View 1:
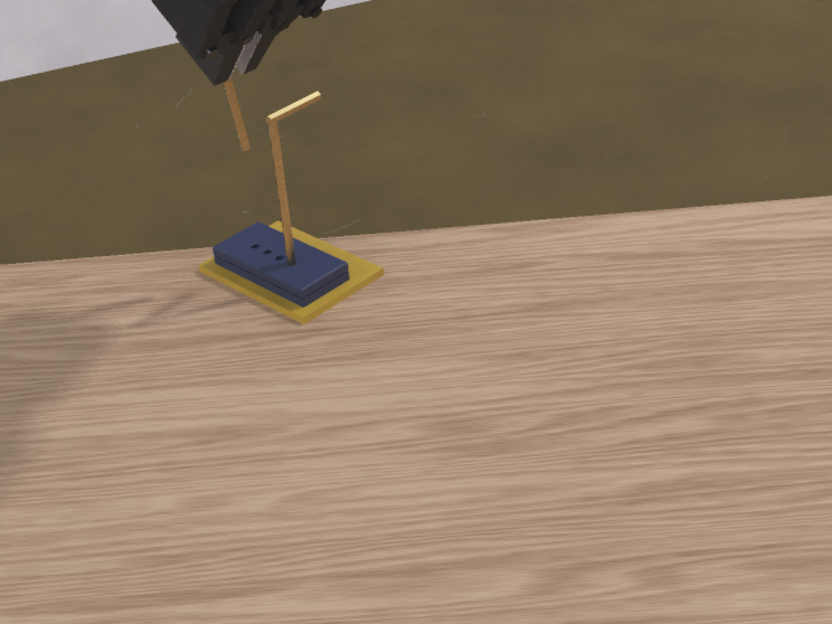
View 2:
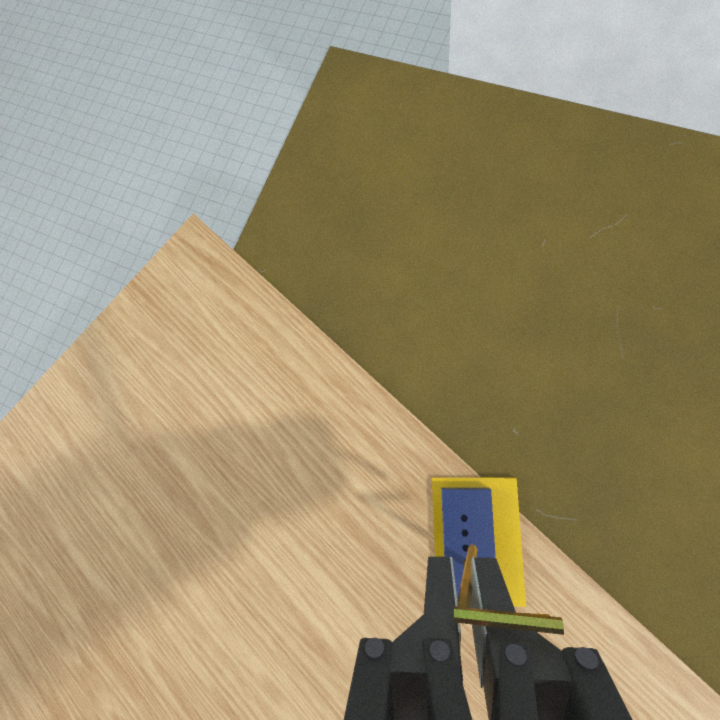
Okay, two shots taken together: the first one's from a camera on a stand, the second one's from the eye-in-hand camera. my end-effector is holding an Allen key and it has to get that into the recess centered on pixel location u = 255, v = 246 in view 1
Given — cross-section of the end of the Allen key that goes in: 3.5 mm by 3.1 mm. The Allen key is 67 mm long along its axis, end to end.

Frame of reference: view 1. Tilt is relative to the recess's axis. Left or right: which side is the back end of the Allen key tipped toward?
Left
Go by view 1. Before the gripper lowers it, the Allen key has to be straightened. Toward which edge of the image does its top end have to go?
Right
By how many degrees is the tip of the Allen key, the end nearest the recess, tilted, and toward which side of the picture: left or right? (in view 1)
6° to the right
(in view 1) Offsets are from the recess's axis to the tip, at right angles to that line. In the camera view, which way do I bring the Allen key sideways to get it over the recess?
To the left
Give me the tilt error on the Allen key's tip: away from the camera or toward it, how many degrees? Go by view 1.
Away from the camera, 4°
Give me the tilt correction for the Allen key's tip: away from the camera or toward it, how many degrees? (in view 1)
Toward the camera, 4°
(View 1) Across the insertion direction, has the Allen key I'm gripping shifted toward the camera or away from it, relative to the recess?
It has shifted toward the camera.
